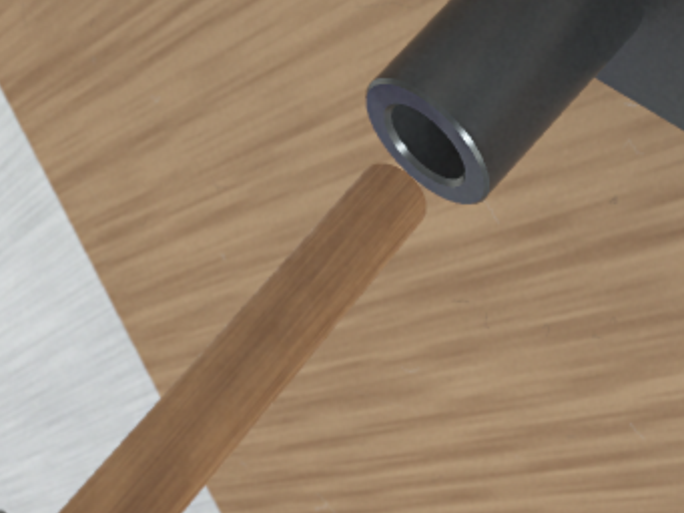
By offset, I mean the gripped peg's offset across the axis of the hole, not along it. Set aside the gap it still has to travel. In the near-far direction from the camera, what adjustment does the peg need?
Move it farther from the camera.
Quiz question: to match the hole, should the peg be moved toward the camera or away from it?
Away from it
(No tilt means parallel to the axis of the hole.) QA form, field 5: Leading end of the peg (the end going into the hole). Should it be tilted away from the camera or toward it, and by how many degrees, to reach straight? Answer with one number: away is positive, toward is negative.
-20.5°
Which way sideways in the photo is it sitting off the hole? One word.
right
